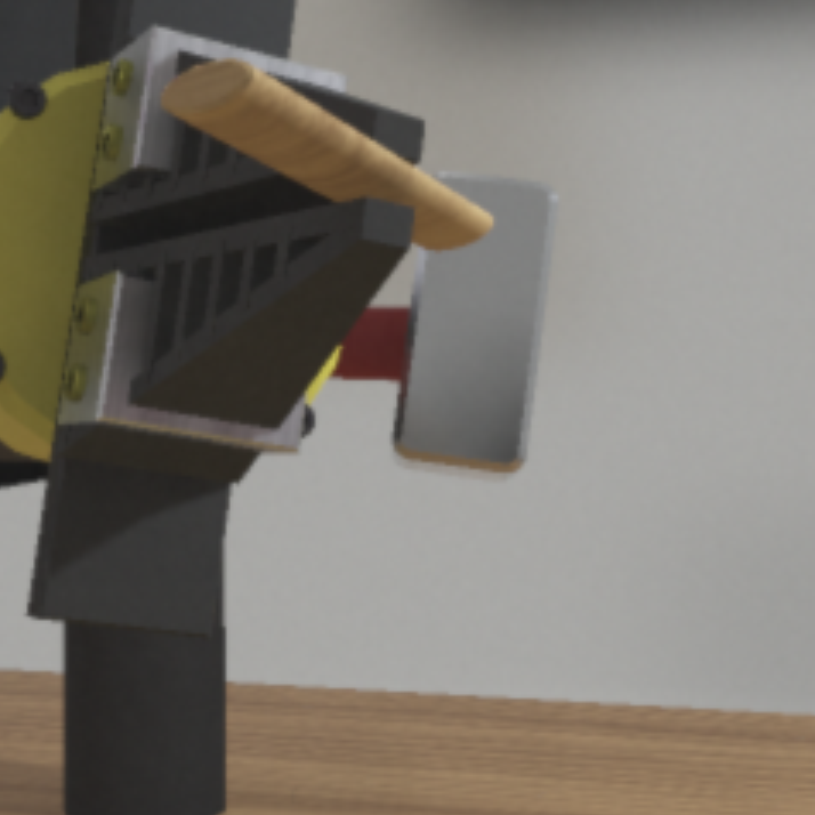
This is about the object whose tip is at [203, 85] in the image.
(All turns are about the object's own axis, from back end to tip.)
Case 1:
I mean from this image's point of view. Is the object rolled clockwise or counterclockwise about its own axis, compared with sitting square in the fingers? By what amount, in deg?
13° counterclockwise
